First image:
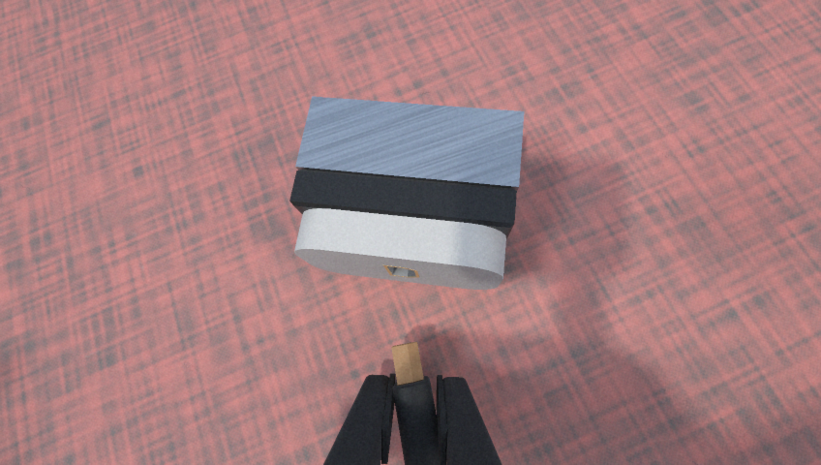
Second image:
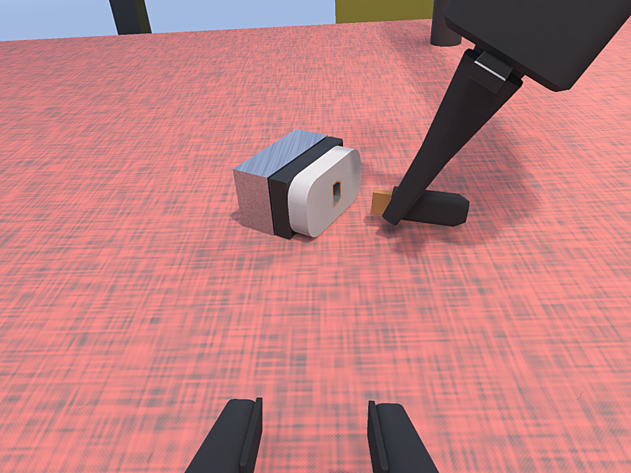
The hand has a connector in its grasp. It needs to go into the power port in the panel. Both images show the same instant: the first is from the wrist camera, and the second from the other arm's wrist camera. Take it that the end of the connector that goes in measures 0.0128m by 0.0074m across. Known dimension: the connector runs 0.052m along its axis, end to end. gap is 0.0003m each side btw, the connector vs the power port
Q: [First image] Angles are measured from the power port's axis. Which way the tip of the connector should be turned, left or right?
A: It should be turned to the right.

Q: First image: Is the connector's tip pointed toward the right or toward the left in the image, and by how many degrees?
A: Toward the left, 18°

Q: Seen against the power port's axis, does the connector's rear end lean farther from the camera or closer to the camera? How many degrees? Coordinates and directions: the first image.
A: 1 deg farther

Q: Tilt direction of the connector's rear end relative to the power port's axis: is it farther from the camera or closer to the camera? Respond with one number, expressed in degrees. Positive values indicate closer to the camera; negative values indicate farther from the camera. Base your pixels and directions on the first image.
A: -1

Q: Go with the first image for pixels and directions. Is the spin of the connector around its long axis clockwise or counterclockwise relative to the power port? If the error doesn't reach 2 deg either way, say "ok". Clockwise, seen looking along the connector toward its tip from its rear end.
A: Clockwise
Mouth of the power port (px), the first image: (402, 272)
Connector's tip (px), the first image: (404, 343)
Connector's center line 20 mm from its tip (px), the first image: (417, 414)
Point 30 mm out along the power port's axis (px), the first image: (387, 373)
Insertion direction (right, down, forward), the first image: [0.13, -0.95, 0.27]
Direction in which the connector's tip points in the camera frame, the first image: [-0.18, -0.95, 0.24]
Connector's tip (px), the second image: (372, 199)
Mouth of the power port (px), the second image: (336, 192)
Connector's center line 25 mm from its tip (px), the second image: (417, 205)
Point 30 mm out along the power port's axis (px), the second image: (384, 204)
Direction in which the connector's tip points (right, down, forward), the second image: [-0.97, -0.14, 0.19]
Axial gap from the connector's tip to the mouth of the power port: 21 mm
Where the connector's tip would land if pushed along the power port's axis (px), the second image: (339, 191)
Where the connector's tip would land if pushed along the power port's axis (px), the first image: (414, 274)
